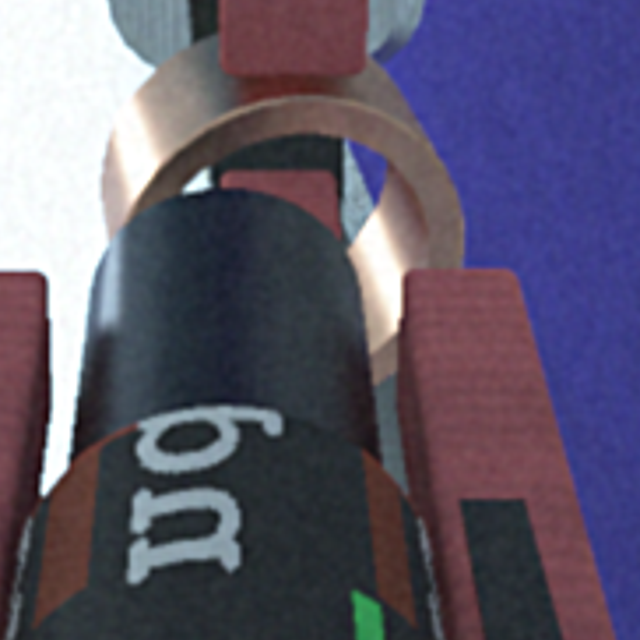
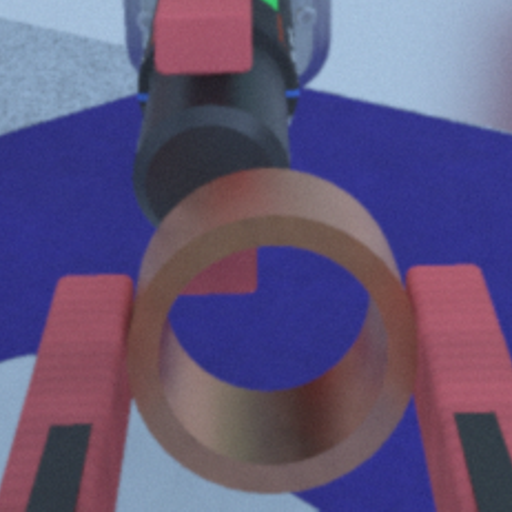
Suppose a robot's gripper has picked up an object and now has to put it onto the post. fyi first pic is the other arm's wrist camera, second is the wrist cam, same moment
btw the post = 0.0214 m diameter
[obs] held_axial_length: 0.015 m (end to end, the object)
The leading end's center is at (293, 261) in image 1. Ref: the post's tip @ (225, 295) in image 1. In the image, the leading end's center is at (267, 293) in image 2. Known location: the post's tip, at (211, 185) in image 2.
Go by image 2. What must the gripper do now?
Swing the object's tail end 10° further from the camera, pivoting on its leading end. Shift the object 7.5 mm to the left and 5.6 mm nearer to the camera. Then push it straight on.
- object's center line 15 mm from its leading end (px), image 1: (261, 178)
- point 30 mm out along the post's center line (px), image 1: (225, 109)
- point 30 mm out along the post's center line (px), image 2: (201, 325)
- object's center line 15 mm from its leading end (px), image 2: (273, 354)
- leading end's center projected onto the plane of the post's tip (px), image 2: (266, 224)
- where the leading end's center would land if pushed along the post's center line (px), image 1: (300, 374)
